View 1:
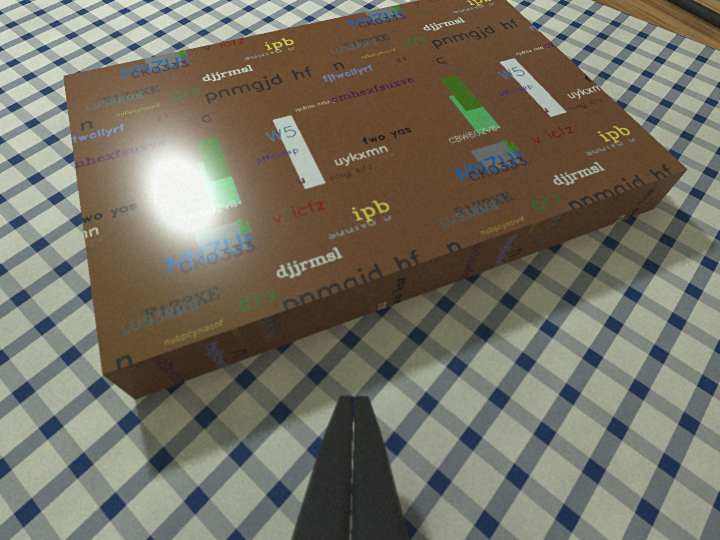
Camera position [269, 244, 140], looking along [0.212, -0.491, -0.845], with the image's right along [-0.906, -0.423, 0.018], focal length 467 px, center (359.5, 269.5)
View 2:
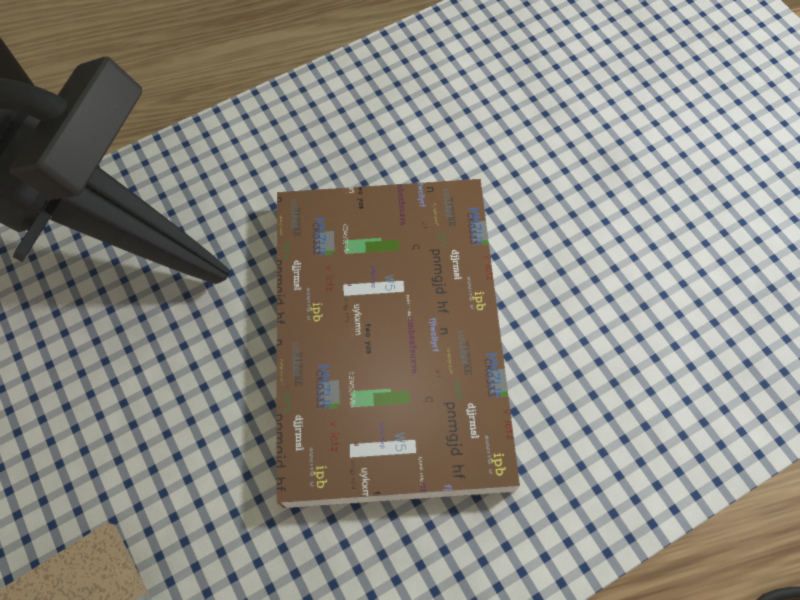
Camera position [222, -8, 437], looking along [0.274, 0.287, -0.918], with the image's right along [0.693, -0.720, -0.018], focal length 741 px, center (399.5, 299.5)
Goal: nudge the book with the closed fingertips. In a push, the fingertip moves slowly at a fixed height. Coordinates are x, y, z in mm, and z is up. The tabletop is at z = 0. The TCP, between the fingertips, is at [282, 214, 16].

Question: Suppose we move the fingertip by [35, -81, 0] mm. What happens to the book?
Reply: It slides along with almost no turn.

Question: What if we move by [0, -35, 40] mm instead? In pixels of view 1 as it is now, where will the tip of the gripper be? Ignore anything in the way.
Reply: [421, 230]
